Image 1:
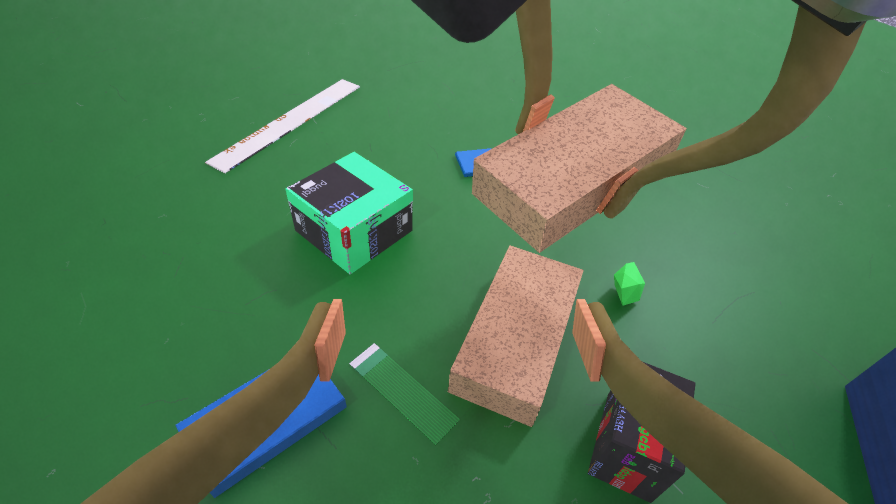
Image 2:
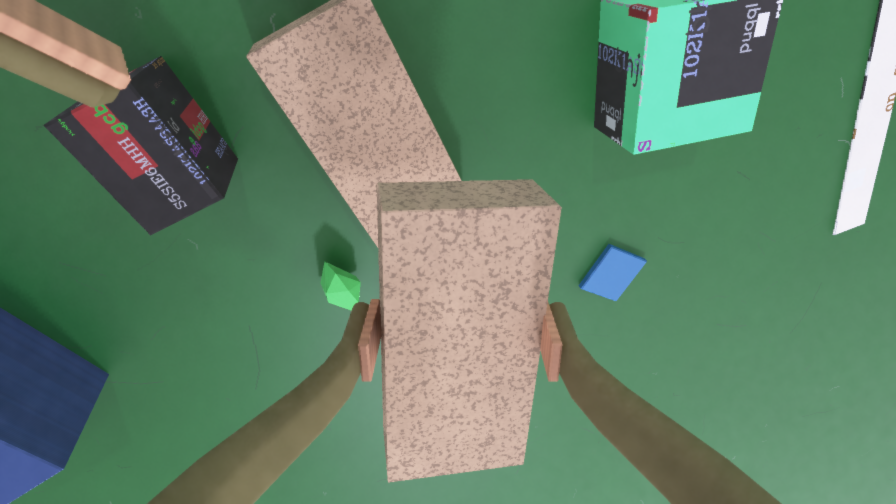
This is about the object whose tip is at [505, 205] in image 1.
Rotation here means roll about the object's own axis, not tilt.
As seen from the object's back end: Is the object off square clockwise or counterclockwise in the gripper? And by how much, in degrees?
clockwise, 11°

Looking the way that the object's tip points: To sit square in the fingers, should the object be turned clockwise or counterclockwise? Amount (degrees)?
counterclockwise, 11°

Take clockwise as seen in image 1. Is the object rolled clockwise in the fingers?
no
